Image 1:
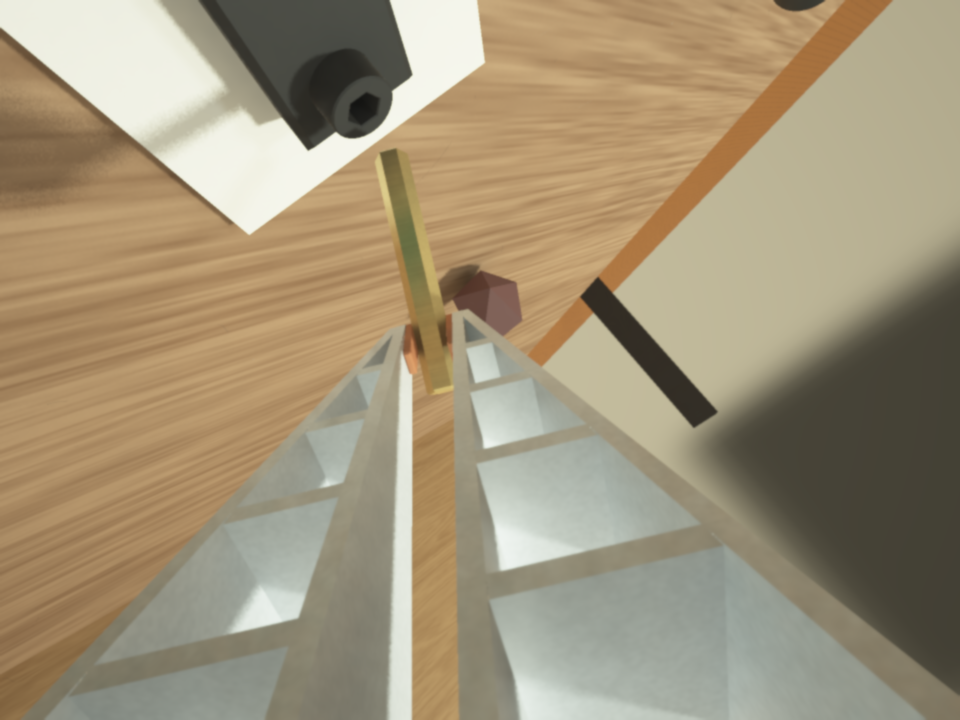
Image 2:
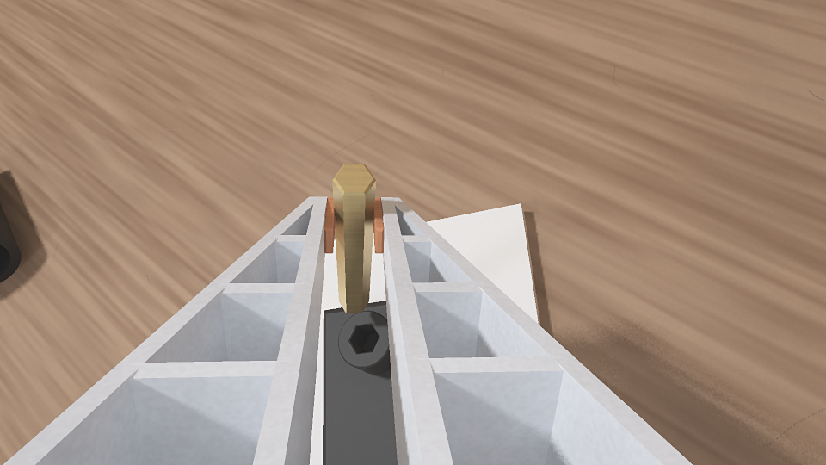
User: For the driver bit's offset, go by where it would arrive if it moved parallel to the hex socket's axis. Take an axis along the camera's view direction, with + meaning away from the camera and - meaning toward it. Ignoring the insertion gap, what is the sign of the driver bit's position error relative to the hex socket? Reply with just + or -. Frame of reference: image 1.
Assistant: +

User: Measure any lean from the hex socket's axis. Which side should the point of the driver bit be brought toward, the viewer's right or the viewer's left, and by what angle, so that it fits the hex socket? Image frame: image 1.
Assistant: The viewer's left, 24°
